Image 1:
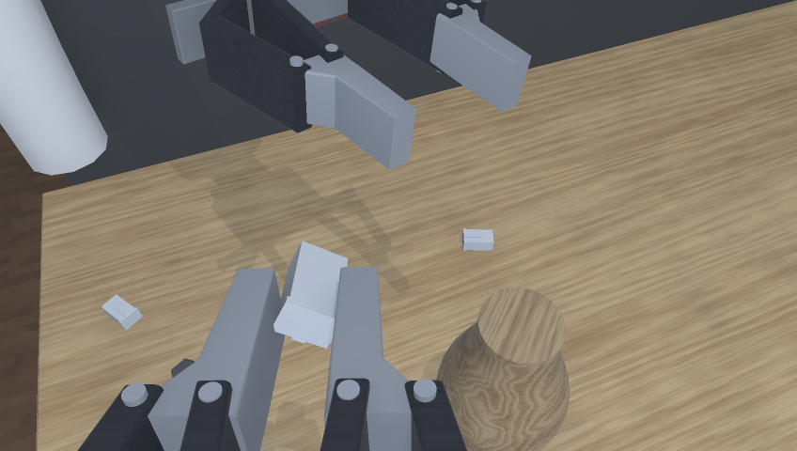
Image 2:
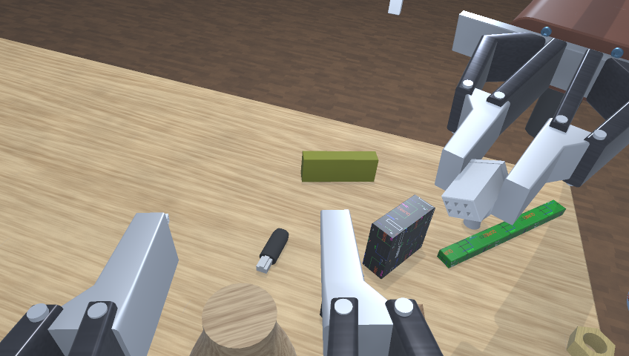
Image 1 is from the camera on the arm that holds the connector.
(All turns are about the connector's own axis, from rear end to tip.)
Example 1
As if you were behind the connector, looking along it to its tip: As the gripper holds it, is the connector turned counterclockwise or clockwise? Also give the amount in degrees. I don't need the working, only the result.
clockwise, 28.4°
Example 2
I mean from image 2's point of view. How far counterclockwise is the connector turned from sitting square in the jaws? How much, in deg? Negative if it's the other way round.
28.4
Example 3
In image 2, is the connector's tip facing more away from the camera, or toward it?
toward
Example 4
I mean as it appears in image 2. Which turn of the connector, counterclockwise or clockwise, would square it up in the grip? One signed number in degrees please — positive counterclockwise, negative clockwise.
-28.4
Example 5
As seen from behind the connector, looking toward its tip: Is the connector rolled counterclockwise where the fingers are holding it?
no
